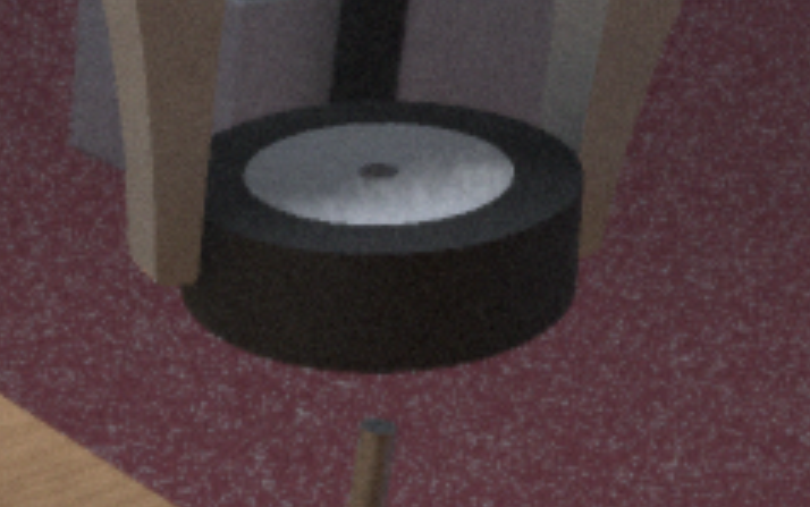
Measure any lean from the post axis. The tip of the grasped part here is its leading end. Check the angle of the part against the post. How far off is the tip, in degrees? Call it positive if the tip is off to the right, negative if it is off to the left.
+7°
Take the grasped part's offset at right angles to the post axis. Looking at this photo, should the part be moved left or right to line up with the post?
It should be moved right.
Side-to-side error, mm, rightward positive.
-2.5 mm
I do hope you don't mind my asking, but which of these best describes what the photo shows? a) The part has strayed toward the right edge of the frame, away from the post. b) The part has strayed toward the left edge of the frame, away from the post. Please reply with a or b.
b
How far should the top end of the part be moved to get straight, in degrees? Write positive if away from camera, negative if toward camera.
+4°
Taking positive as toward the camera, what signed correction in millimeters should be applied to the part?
+4.2 mm
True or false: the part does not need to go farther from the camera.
True
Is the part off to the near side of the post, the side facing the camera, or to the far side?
far
